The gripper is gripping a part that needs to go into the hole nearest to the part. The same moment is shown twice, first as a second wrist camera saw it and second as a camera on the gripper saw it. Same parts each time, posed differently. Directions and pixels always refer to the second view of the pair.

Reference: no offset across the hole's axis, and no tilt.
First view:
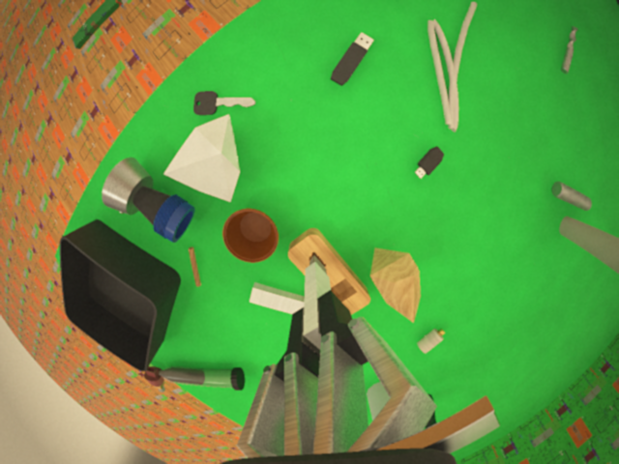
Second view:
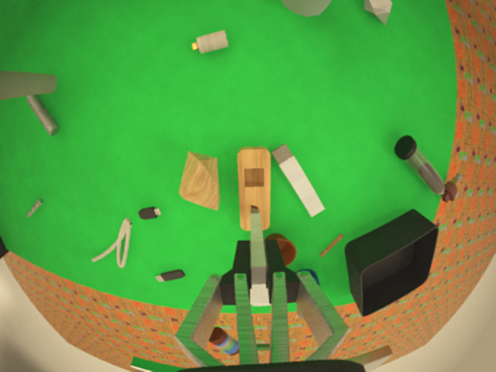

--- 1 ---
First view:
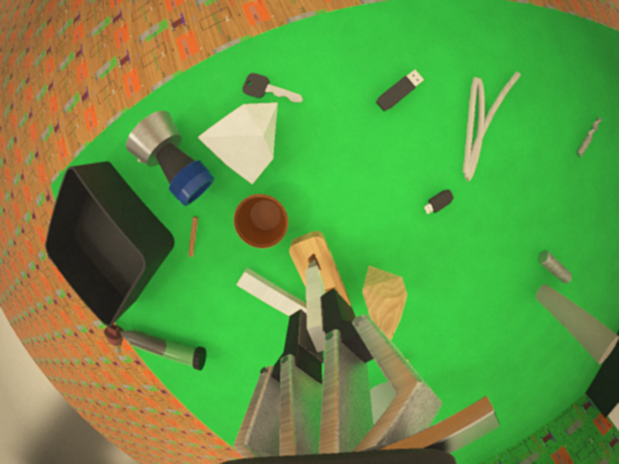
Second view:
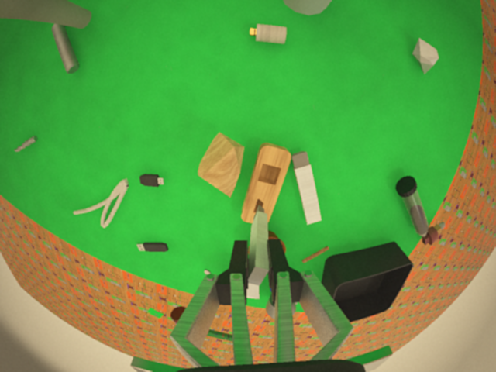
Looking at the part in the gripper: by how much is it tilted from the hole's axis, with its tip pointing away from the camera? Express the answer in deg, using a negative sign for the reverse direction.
1
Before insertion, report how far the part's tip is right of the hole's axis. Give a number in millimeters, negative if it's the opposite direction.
0.1
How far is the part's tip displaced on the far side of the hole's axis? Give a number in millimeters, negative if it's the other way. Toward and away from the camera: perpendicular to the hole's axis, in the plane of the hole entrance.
0.0
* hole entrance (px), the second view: (258, 206)
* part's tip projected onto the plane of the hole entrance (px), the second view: (259, 206)
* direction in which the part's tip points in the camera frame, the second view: [0.06, -0.38, 0.92]
